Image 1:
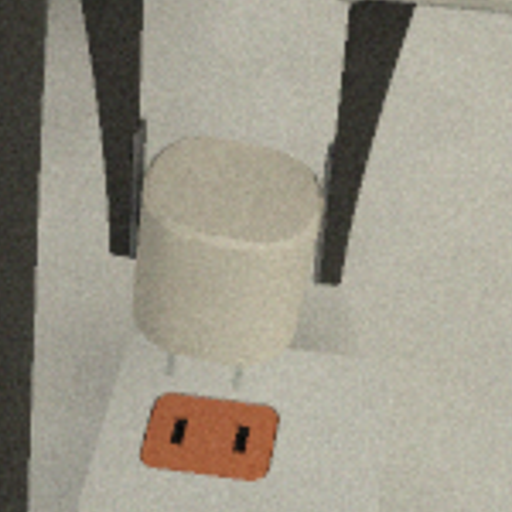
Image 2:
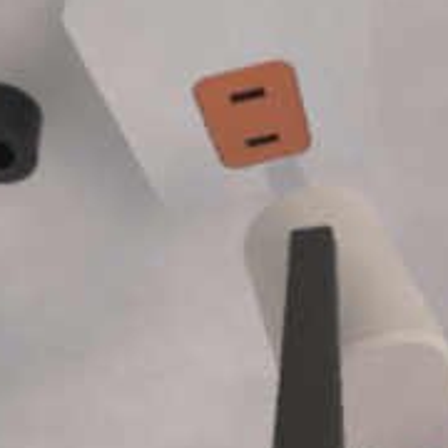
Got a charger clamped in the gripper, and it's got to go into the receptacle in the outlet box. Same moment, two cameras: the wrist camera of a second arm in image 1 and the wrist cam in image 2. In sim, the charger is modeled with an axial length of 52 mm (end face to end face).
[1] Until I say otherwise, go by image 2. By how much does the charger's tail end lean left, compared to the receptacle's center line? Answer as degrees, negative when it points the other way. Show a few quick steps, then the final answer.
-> Leading end at (287, 189)
50 mm back along its center line: (375, 397)
If it were straight, that would be at (332, 432)
The difference has a component of 46.1 px right
At about 6.93 px/mm, that's 46.1 / 6.93 = 6.7 mm
Its tail end leans asin(6.7 / 50) = 8° that way, so its leading end points left
Final answer: -8
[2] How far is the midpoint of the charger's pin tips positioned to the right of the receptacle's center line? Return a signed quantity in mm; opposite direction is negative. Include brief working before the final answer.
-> Leading end at (287, 189), receptacle at (255, 118)
Gap along the axis ≈ 22.2 mm
Pushed straight in, it lands at (274, 115)
Its miss has a component of 19.1 px right
Scale that way ≈ 4.71 px/mm
Offset = 19.1 / 4.71 = 4.1 mm
Final answer: 4.1
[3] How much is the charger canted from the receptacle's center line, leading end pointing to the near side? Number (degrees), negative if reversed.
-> -8
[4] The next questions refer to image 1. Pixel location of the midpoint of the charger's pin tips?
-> (204, 371)
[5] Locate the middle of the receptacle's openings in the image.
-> (210, 435)
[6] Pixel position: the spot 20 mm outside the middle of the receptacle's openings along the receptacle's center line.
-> (209, 364)
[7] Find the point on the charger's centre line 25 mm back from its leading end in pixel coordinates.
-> (217, 290)
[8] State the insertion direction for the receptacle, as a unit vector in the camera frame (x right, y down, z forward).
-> [0.02, 0.75, 0.66]
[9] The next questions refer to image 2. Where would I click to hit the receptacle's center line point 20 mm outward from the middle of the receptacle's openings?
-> (265, 185)
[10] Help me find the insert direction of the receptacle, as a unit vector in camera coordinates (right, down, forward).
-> [-0.16, -0.78, 0.60]
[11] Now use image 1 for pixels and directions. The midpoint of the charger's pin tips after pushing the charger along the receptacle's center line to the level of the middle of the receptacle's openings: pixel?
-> (205, 449)
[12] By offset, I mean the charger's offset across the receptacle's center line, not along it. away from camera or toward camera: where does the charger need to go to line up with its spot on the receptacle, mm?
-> away from camera, 3.9 mm
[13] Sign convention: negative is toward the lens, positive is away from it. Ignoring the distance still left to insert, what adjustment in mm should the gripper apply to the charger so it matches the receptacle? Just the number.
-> 3.9
